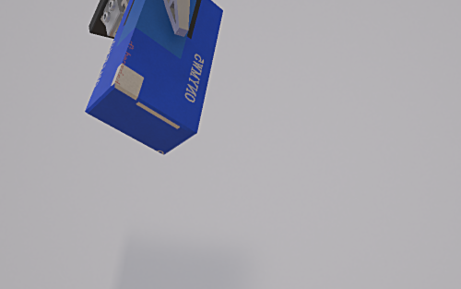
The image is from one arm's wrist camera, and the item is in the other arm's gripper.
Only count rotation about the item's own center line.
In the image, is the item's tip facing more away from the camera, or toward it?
Toward
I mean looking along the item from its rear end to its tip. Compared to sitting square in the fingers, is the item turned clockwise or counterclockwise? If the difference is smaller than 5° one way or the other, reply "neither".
Counterclockwise
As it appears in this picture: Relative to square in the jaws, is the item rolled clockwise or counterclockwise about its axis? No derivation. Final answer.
Clockwise
